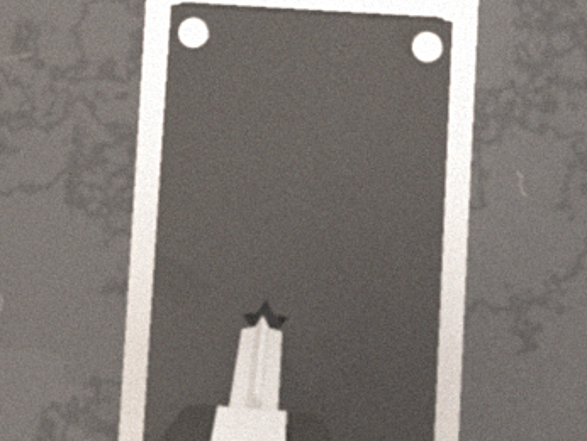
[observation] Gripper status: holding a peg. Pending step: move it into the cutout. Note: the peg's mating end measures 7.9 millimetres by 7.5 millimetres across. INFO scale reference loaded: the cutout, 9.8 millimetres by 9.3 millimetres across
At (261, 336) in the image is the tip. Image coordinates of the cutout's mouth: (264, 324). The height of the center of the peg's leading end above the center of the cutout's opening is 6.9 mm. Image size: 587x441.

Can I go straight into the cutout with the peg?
Yes. It's lined up and straight, so push it straight in.
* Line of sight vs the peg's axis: 20°
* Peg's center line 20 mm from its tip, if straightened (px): (256, 376)
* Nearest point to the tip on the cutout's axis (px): (263, 336)
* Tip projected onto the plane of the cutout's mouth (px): (263, 324)
